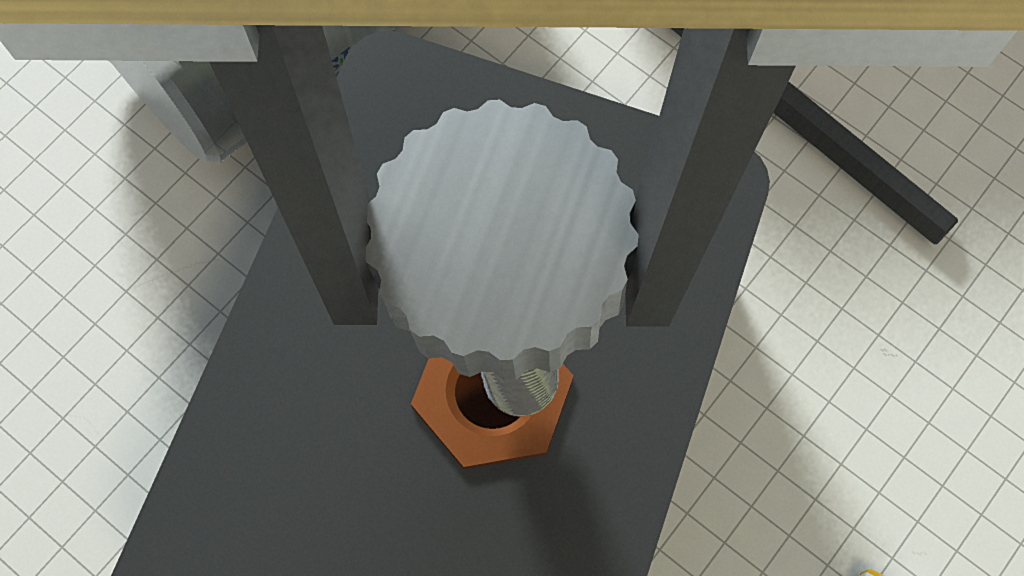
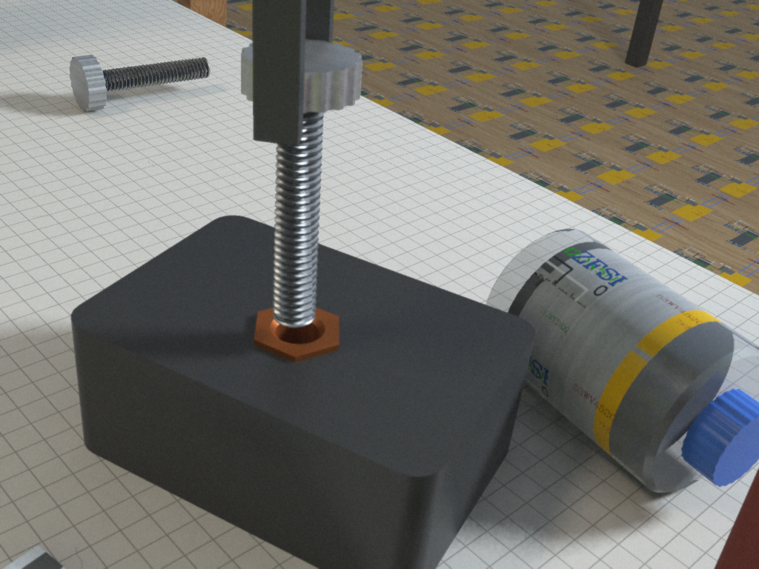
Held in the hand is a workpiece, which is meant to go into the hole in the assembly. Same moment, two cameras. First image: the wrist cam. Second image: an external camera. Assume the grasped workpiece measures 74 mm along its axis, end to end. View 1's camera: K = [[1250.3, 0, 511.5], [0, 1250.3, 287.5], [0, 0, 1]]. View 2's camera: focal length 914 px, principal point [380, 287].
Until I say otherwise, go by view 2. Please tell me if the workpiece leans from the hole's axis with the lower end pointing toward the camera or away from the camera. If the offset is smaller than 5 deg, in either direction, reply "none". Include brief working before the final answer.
If it were straight, the workpiece would be seen about 55° from end-on
It's seen about 58° from end-on
Its rear end leans 58 - 55 = 3° away from the camera, so its lower end points toward the camera
=> none
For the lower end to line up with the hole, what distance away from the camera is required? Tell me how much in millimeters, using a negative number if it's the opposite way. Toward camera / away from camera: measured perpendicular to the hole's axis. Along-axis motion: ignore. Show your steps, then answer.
View 2: lower end at [293, 317], hole at [297, 327]
View 1: lower end at [521, 381], hole at [492, 389]
Let g be the gap along the axis, d the offset away from view 2's camera, and s the offset to the right in view 2
s ≈ -1.2 mm
In view 2 it looks 2.9 mm out along the axis: 0.81 g + 0.58 d = 2.9
In view 1 it looks 4.7 mm across the axis (right is positive): -0.99 d - 0.17 s = 4.7
Solving: g = 6.8 mm, d = -4.5 mm
=> 4.5
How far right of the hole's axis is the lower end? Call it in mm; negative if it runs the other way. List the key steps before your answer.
Lower end at [293, 317], hole at [297, 327]
Gap along the axis ≈ 6.8 mm
Pushed straight in, it lands at [292, 336]
Its miss has a component of 4.4 px left
Scale that way ≈ 3.54 px/mm
Offset = 4.4 / 3.54 = 1.2 mm
=> -1.2
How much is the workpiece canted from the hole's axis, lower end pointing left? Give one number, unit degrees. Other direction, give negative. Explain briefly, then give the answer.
Lower end at [293, 317]
30 mm back along its center line: [296, 220]
If it were straight, that would be at [299, 222]
The difference has a component of 2.4 px left
At about 3.86 px/mm, that's 2.4 / 3.86 = 0.6 mm
Its rear end leans asin(0.6 / 30) = 1° that way, so its lower end points right
=> -1
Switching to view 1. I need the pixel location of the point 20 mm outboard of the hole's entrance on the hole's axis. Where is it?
[491, 357]
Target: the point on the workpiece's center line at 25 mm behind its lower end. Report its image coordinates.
[516, 342]
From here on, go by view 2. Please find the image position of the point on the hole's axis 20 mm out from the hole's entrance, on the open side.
[301, 268]
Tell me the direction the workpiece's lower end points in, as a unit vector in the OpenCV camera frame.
[-0.07, 0.86, 0.50]
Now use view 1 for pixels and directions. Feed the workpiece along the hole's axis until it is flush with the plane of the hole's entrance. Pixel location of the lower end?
[520, 391]
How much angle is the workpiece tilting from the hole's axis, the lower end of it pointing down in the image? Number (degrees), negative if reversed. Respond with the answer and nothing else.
-2
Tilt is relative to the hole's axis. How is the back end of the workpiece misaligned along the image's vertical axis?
Tilted down
